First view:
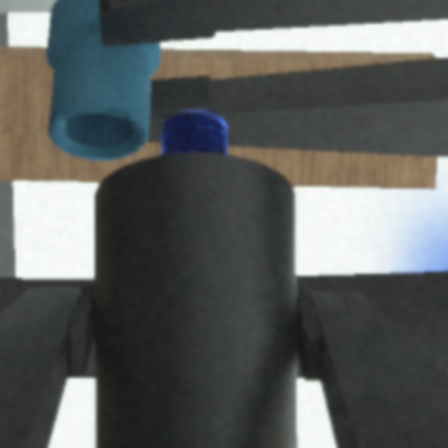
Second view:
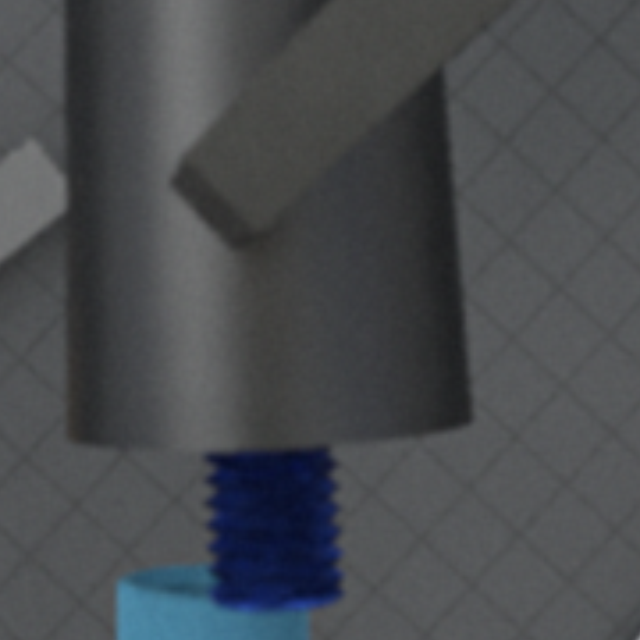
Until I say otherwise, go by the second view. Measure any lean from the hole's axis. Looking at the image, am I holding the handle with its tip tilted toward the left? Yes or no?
No
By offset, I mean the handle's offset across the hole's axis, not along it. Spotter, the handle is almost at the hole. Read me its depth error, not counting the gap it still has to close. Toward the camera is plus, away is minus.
+14.5 mm
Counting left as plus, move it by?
4.8 mm
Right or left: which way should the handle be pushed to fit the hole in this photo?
It should be pushed to the left.
